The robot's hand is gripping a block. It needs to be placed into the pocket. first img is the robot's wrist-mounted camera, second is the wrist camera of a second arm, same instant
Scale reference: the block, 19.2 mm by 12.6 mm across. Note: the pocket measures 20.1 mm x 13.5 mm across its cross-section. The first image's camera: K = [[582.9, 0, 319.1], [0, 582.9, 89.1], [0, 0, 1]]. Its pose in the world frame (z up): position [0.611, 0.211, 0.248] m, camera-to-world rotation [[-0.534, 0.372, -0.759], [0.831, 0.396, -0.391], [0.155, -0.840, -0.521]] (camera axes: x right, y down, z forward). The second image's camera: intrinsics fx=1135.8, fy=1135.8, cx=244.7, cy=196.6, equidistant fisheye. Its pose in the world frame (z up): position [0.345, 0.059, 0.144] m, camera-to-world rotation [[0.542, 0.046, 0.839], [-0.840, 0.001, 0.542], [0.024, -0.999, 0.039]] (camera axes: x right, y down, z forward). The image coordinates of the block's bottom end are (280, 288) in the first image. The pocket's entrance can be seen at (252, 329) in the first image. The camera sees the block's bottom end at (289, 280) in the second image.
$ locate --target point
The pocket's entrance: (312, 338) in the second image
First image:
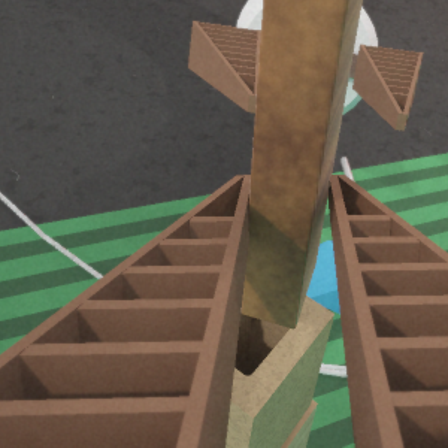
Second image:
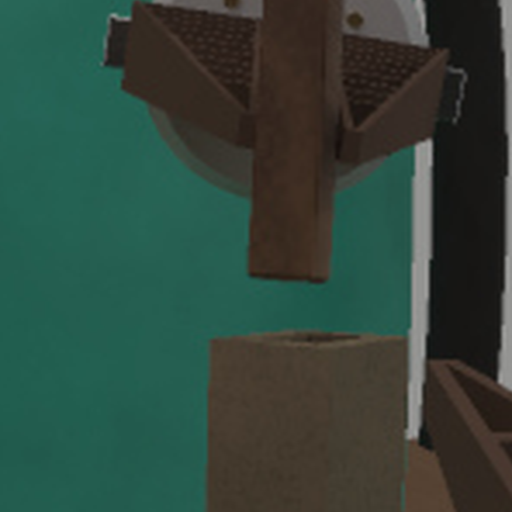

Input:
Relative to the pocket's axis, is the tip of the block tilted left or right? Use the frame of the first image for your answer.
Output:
right
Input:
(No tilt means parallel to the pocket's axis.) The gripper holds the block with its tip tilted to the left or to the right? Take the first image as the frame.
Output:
The tip is tilted to the right.
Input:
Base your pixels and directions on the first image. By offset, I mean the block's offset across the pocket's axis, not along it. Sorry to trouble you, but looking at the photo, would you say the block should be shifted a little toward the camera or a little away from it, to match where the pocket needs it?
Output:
toward
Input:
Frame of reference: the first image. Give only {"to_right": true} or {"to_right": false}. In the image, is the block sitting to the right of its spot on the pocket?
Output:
{"to_right": true}
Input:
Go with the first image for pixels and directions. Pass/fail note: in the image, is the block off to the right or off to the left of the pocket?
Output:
Off to the right
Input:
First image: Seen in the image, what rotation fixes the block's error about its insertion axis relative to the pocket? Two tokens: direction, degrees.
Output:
clockwise 19
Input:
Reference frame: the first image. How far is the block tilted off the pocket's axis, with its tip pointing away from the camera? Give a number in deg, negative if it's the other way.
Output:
3
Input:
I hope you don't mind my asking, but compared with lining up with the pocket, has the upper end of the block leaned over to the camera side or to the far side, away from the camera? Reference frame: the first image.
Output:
Camera side
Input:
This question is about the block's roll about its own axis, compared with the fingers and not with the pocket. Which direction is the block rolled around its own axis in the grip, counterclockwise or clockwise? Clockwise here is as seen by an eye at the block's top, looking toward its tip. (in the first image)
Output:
clockwise
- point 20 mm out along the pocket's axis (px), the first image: (261, 272)
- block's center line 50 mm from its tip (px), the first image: (301, 119)
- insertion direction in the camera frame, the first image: [-0.15, 0.84, 0.52]
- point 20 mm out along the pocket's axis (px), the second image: (315, 234)
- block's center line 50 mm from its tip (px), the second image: (303, 23)
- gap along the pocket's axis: 11.1 mm
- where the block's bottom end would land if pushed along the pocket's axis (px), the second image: (287, 339)
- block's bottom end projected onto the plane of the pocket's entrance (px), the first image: (274, 319)
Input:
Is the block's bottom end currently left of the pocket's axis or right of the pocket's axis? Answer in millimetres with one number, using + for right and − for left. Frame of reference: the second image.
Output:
-4.8
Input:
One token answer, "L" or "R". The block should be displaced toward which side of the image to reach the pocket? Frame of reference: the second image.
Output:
R
